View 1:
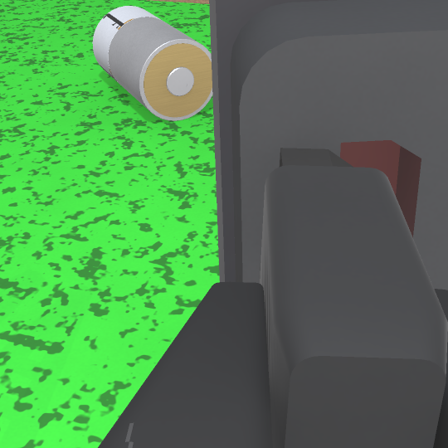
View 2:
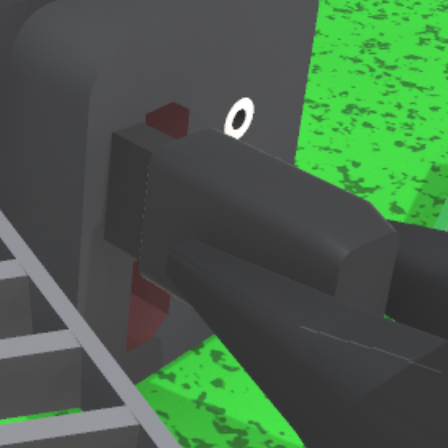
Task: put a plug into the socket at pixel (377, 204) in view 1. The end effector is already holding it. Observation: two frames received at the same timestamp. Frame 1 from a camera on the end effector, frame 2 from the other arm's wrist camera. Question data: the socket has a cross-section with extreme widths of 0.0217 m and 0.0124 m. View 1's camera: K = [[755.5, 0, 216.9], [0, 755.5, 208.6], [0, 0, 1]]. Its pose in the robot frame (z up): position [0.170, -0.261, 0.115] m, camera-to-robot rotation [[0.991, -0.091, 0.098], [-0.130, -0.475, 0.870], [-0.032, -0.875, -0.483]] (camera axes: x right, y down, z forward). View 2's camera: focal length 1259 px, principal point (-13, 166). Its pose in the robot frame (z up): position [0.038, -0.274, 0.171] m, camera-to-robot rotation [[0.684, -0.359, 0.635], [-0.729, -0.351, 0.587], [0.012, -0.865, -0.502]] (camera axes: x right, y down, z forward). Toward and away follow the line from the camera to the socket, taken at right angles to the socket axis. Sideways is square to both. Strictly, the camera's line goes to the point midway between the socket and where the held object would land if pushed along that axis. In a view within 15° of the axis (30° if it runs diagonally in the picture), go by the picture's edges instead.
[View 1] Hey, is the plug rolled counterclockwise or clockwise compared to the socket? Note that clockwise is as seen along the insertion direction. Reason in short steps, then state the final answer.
Across its tip, its midline runs from (276, 210) to (352, 212)
Matched to the socket, that would run from (276, 212) to (352, 211)
So it's rolled about 3° clockwise
Answer: Clockwise
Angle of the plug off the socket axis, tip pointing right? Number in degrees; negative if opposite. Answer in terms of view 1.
3
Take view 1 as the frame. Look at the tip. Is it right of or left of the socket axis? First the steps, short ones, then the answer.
Tip at (314, 211), socket at (377, 204)
Gap along the axis ≈ 1.0 mm
Pushed straight in, it lands at (313, 208)
Its miss has a component of 60.3 px left
Scale that way ≈ 6.53 px/mm
Offset = 60.3 / 6.53 = 9.2 mm
Answer: Left
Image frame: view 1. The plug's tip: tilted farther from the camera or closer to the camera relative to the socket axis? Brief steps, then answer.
If it were straight, the plug would be seen about 31° from end-on
It's seen about 27° from end-on
Its tail end leans 31 - 27 = 4° closer to the camera, so its tip points farther from the camera
Answer: Farther
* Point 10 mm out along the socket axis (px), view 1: (393, 237)
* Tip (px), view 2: (131, 177)
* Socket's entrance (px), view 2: (164, 156)
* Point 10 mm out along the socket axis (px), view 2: (207, 177)
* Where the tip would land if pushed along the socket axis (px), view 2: (127, 175)
